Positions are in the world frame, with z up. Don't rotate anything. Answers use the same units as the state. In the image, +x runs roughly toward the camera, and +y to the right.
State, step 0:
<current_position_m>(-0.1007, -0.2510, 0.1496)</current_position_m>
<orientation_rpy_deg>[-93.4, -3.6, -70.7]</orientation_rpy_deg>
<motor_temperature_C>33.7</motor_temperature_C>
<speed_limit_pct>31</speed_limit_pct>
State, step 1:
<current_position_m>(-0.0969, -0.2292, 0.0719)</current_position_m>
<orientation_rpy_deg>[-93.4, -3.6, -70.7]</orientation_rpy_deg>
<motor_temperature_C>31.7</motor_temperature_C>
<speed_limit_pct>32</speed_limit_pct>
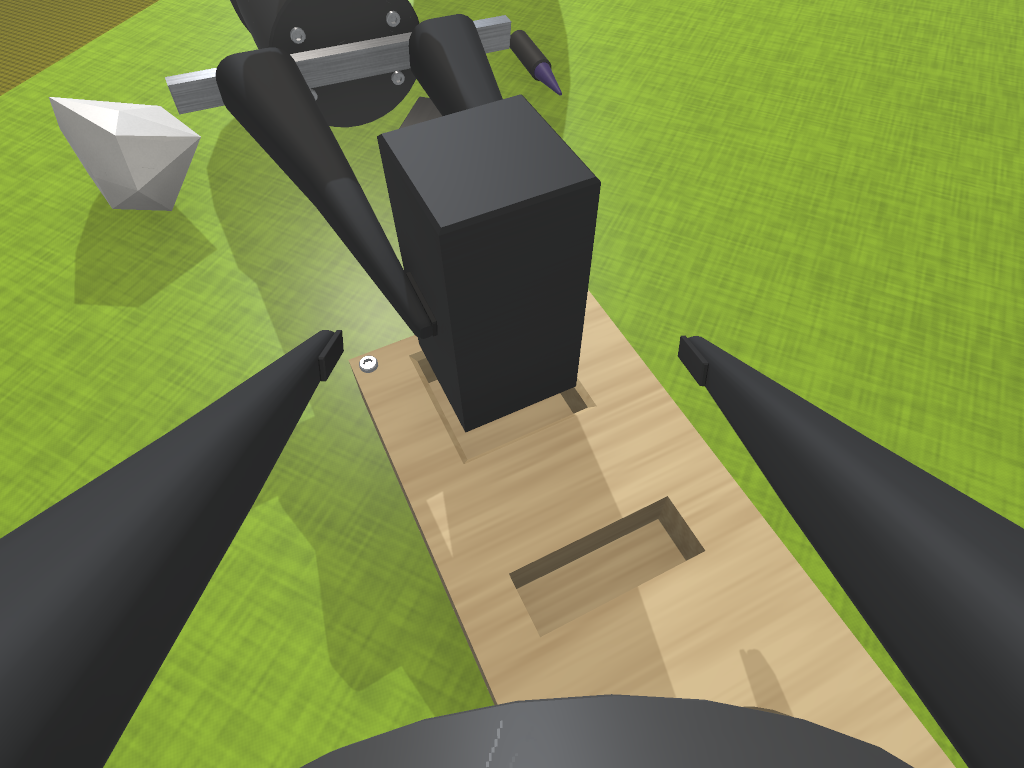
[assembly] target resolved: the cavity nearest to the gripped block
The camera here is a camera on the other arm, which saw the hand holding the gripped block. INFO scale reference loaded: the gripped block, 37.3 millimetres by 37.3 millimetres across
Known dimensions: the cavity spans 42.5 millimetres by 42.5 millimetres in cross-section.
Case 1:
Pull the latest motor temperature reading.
31.7 C
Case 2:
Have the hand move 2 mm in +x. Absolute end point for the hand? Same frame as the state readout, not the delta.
(-0.0949, -0.2292, 0.0719)
